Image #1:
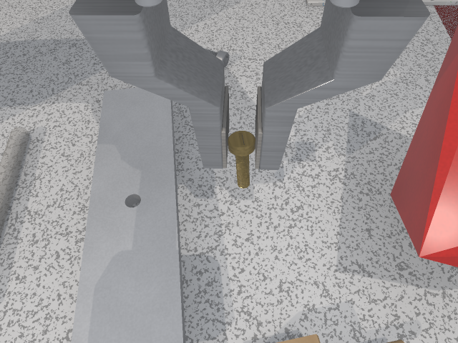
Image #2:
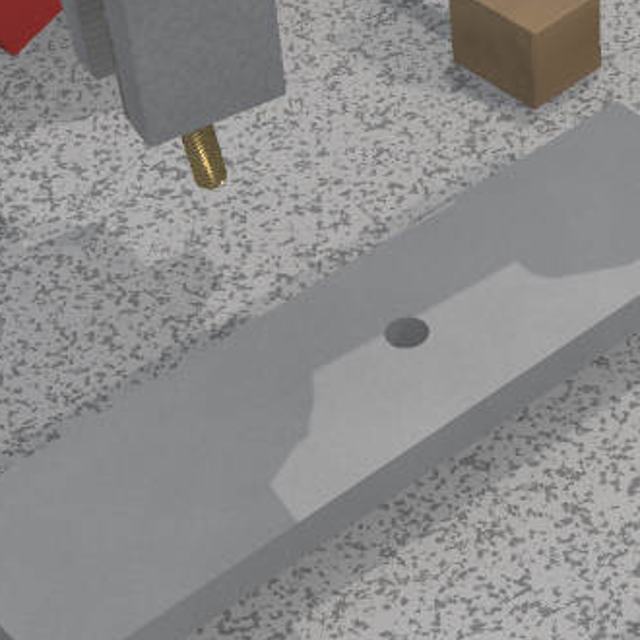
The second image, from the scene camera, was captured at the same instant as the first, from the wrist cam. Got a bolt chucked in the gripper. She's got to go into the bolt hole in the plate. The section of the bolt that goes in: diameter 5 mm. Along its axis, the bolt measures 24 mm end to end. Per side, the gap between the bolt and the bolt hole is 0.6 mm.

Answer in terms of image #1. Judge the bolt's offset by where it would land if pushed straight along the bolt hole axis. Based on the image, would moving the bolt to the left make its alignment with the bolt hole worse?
No

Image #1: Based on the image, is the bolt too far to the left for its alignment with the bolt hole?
No

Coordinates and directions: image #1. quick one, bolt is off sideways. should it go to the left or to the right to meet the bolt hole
to the left

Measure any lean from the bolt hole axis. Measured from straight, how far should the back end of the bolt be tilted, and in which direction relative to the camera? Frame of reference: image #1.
6°, toward the camera

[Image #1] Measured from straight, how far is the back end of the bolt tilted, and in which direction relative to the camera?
6°, away from the camera

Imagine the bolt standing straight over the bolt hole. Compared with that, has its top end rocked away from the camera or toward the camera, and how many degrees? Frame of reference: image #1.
Away from the camera, 6 degrees.
